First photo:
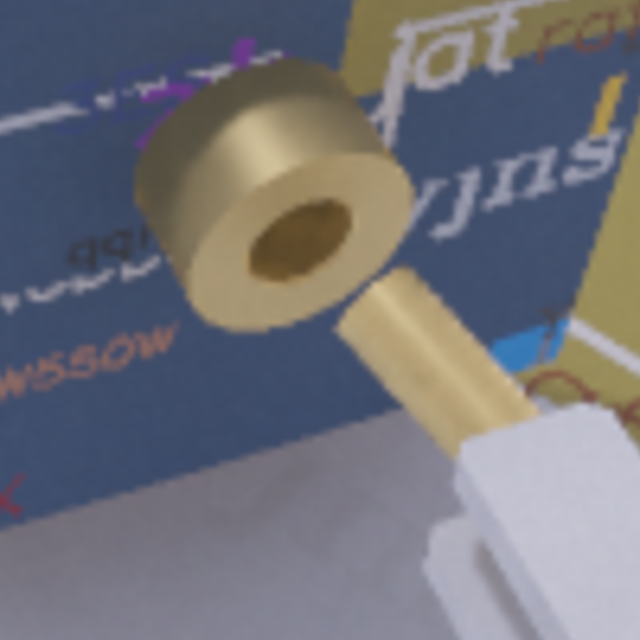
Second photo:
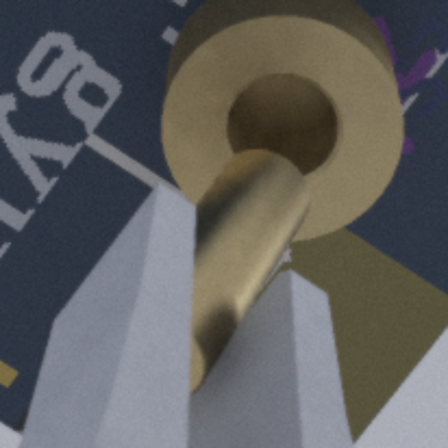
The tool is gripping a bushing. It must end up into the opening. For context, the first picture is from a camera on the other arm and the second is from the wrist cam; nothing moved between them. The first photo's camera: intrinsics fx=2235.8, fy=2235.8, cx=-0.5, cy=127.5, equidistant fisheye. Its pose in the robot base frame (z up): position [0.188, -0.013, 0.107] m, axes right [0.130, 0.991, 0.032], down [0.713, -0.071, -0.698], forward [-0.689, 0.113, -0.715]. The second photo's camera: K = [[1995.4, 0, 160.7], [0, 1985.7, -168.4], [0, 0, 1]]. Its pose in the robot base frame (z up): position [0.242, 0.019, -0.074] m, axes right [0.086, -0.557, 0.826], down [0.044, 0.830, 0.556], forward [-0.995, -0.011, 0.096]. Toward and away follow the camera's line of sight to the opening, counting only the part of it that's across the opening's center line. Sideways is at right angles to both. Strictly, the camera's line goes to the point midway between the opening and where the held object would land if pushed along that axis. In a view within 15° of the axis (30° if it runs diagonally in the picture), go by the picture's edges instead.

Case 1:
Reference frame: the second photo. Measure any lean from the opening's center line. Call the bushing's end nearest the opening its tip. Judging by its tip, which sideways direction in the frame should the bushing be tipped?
Left

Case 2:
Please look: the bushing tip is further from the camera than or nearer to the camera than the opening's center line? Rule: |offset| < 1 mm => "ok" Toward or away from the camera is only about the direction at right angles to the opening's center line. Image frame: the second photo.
further

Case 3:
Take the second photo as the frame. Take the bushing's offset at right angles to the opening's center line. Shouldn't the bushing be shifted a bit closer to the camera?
Yes

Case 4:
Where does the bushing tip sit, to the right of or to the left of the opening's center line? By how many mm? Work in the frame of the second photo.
left, 2 mm

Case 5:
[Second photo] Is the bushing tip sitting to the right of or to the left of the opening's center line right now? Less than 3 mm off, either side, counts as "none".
none

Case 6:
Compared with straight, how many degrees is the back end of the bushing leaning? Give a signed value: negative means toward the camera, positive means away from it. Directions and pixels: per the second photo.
+7°

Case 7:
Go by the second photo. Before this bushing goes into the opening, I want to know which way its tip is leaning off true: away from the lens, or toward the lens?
Toward the lens
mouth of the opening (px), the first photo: x=302, y=244
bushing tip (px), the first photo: x=373, y=299
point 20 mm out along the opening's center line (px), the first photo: x=408, y=421
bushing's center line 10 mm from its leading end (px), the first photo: x=452, y=386
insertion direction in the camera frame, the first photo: [-0.35, -0.68, 0.65]
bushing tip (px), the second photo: x=265, y=191
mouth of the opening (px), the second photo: x=282, y=130
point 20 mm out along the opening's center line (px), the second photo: x=286, y=225
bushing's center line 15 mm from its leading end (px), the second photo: x=201, y=287
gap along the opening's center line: 8 mm
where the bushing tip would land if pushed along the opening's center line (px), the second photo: x=264, y=156
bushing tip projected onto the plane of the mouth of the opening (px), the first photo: x=333, y=234

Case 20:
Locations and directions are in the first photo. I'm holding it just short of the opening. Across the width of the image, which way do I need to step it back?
To the left.

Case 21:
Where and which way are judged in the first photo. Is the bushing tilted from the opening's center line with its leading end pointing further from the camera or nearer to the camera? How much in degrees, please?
nearer, 19 degrees

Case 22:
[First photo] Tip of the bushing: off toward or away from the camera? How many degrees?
Toward, 19°
